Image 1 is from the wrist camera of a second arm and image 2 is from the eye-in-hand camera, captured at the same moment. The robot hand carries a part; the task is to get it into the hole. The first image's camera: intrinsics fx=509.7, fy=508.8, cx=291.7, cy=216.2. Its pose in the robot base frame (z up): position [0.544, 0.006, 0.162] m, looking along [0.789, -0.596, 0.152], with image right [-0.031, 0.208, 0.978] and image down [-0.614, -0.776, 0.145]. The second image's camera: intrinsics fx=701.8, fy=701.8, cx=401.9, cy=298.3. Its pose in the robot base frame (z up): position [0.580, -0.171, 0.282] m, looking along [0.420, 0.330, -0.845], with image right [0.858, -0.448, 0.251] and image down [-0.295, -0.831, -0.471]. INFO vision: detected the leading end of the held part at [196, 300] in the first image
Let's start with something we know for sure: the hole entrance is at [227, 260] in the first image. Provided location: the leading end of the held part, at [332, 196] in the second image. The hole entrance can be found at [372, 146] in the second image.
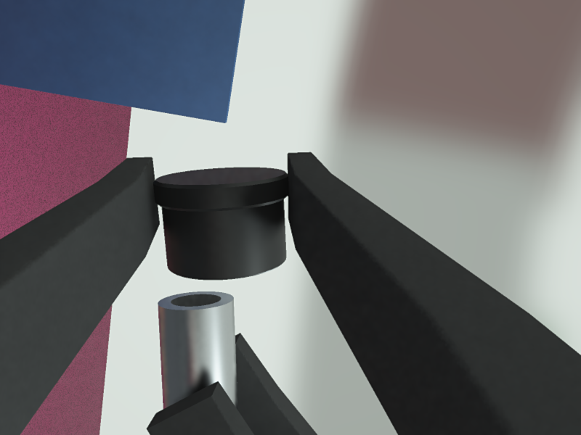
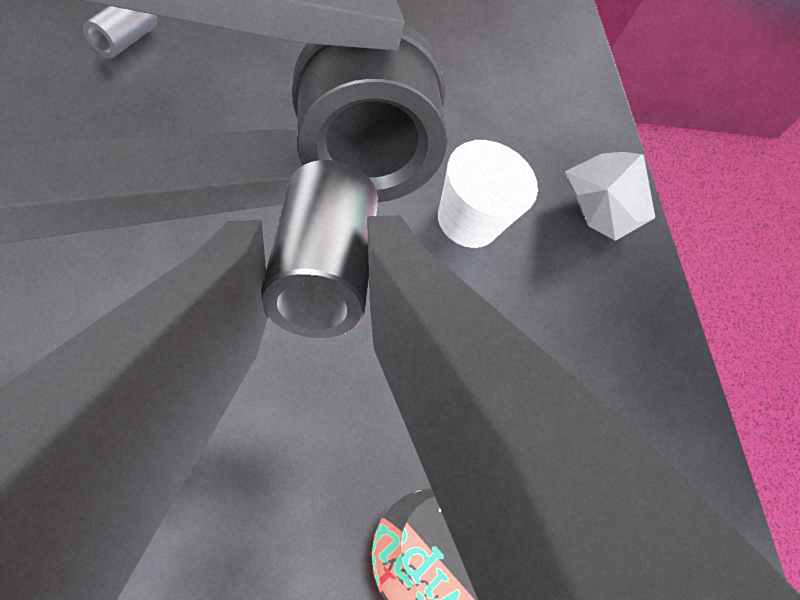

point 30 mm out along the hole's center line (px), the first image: [234, 360]
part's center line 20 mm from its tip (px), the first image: [199, 373]
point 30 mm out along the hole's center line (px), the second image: [380, 244]
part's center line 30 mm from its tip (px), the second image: [313, 301]
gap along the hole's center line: 7.9 mm
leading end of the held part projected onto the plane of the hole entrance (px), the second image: [332, 173]
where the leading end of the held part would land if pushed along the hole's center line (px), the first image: [193, 271]

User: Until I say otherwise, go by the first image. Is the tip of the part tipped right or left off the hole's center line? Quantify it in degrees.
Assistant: right, 2°

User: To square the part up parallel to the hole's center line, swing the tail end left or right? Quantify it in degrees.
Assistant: right, 2°

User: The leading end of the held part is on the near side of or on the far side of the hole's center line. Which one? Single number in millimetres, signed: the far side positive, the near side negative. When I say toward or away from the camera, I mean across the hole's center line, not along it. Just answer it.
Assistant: -6.9

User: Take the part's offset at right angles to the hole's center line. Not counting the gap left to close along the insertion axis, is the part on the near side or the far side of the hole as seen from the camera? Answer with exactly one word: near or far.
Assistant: near

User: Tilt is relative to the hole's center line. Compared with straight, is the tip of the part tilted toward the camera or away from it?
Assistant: The tip is tilted 7° away from the camera.

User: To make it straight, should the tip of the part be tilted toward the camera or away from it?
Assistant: The tip should be tilted 7° toward the camera.

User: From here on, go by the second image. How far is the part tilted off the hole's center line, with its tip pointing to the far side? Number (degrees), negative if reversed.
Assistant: 0

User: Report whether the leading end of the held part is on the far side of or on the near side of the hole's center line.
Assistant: far side

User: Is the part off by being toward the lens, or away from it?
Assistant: Away from the lens, 6.9 mm.
